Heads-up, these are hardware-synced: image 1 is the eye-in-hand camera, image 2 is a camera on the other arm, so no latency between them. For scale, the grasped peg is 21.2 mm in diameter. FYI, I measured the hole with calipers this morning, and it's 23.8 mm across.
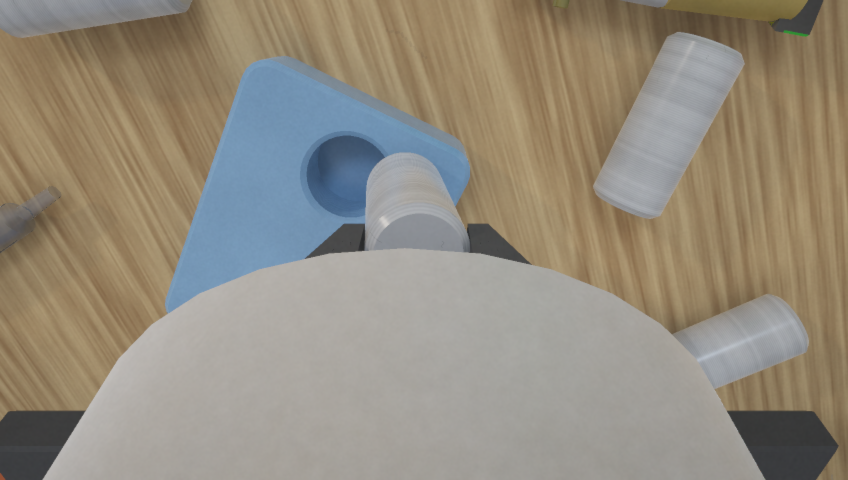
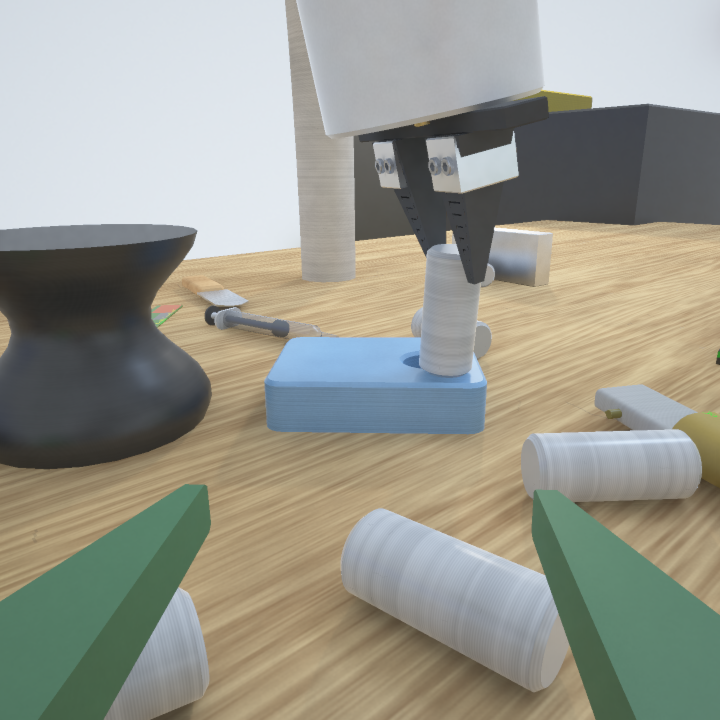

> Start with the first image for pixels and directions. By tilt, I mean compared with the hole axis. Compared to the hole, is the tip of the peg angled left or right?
Left.
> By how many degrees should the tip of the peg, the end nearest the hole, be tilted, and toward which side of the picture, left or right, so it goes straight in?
5° to the right
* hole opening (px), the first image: (348, 179)
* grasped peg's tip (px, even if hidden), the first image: (404, 188)
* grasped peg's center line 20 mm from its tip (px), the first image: (409, 210)
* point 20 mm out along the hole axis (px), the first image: (336, 200)
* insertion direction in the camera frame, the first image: [0.01, -0.37, 0.93]
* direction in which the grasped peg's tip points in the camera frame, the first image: [-0.09, -0.37, 0.93]
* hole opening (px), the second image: (430, 359)
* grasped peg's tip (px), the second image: (444, 368)
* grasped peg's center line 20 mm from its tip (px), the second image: (449, 321)
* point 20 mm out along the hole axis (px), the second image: (432, 313)
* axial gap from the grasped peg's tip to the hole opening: 1 mm
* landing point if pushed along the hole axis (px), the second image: (444, 370)
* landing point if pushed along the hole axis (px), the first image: (404, 187)
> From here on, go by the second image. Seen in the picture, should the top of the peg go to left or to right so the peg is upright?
left
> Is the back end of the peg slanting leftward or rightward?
It slants rightward.
